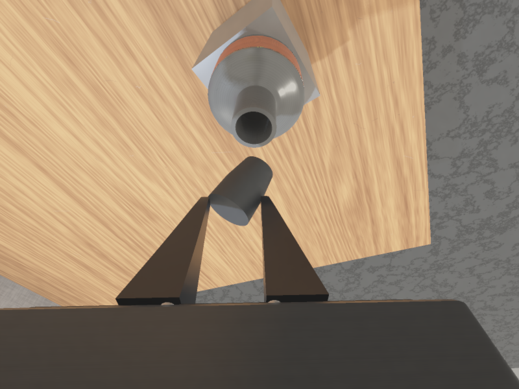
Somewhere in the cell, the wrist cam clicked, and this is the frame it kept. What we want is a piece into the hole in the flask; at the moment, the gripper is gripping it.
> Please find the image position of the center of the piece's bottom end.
(258, 168)

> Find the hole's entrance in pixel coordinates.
(253, 128)

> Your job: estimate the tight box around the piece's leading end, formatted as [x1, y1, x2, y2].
[244, 156, 272, 180]

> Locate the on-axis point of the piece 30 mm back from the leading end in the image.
(232, 203)

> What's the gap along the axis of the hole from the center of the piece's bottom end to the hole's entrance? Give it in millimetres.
38 mm

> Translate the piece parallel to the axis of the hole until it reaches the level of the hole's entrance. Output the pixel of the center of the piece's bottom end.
(260, 136)

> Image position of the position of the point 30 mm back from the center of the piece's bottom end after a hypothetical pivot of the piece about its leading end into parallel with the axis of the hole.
(256, 202)

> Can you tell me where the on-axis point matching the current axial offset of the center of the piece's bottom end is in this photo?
(250, 160)

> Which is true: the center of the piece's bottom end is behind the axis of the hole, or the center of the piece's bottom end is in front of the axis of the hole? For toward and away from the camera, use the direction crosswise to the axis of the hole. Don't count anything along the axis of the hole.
behind

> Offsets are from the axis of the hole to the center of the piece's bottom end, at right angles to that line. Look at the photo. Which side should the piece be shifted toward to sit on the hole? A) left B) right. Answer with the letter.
A

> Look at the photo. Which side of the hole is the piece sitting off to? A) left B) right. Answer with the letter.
B

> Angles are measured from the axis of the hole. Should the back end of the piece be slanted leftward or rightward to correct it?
It should be slanted rightward.

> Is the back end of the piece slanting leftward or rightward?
It slants leftward.

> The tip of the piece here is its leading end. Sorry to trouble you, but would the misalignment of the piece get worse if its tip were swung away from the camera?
No
